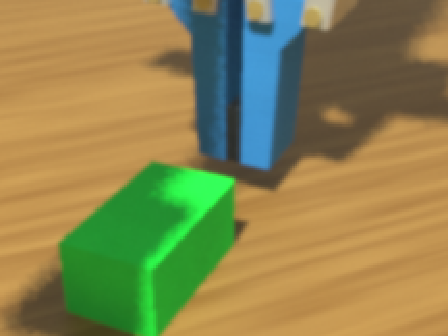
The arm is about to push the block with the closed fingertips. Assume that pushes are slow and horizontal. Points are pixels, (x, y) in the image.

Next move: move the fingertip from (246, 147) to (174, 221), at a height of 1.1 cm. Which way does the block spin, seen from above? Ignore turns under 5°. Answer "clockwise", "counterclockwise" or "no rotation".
no rotation
